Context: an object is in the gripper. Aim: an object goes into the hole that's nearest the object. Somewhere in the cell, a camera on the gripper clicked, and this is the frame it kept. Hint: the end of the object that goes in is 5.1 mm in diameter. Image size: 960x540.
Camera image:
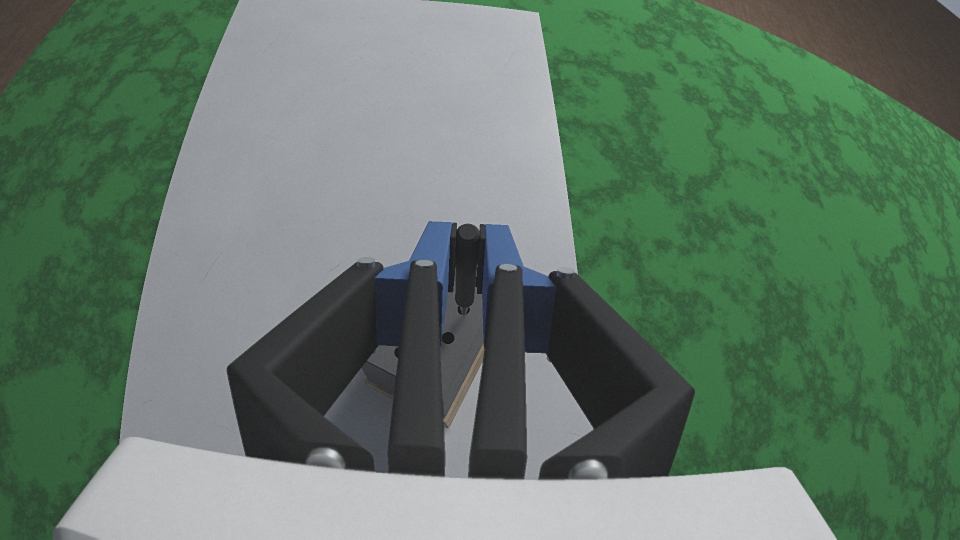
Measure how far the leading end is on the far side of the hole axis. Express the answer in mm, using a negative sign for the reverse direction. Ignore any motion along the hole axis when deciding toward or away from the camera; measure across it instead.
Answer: -3.6
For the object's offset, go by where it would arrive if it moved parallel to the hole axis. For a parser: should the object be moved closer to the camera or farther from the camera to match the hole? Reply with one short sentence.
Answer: It should be moved farther from the camera.
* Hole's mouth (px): (463, 309)
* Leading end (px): (463, 316)
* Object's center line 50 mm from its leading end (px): (466, 262)
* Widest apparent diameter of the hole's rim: 13 px
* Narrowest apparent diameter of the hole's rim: 11 px
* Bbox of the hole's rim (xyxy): [457, 303, 469, 315]
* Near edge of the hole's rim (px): (463, 315)
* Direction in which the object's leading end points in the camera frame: [-0.05, 0.47, 0.88]
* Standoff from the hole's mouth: 0.2 mm
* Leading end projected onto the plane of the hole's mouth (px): (463, 316)
